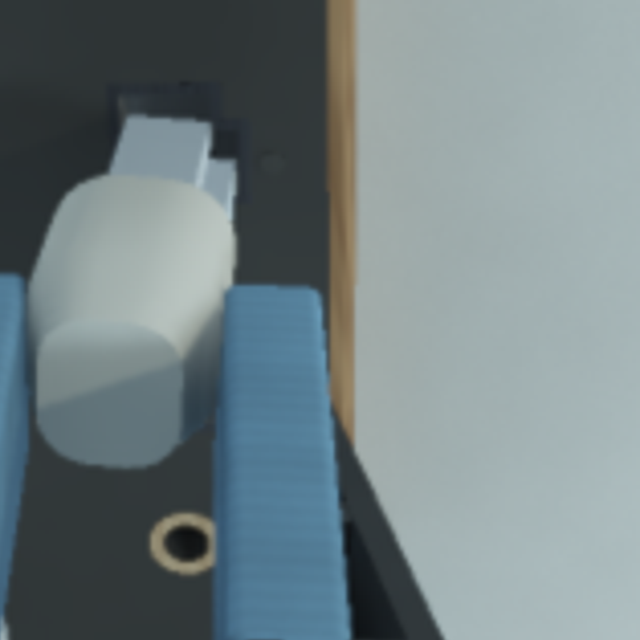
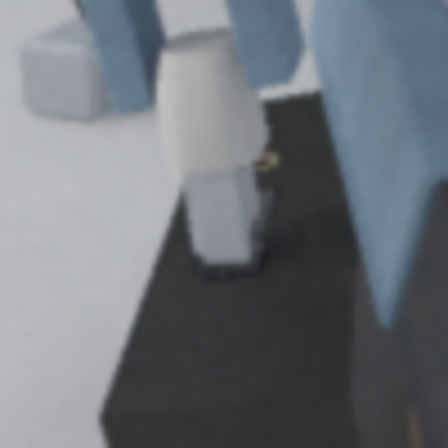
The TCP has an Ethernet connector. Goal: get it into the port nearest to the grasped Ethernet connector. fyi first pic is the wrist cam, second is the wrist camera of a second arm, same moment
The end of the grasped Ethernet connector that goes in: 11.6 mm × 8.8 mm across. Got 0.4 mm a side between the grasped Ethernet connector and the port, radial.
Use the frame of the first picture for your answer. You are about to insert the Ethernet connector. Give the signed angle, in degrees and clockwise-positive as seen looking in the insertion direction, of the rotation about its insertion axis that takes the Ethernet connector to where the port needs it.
-4.8°

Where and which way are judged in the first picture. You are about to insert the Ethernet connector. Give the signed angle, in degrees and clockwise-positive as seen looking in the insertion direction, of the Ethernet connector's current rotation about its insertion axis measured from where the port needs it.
+4.8°
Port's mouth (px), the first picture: [167, 162]

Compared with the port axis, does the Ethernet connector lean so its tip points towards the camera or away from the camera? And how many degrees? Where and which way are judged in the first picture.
Towards, 0.5°
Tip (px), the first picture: [166, 182]
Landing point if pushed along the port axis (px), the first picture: [167, 174]
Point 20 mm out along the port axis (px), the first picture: [151, 279]

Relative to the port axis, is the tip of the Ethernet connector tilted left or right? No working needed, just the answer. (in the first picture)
Right

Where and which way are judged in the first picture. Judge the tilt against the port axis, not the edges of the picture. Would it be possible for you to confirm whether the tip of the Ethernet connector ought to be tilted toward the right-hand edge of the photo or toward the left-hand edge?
It ought to be tilted toward the left-hand edge.
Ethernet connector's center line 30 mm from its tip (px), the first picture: [114, 373]
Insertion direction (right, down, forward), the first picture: [0.06, -0.63, 0.78]

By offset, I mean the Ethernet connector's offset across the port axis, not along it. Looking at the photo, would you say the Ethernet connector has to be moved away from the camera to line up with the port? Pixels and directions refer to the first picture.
No

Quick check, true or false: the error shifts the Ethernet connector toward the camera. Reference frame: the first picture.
False
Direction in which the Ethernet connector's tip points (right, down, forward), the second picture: [0.21, 0.93, 0.30]
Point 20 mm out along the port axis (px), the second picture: [206, 136]
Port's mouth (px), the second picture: [236, 258]
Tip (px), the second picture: [234, 246]
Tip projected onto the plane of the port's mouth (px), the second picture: [236, 255]

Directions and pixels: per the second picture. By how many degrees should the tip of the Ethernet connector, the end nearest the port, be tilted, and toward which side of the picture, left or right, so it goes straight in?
3.5° to the right
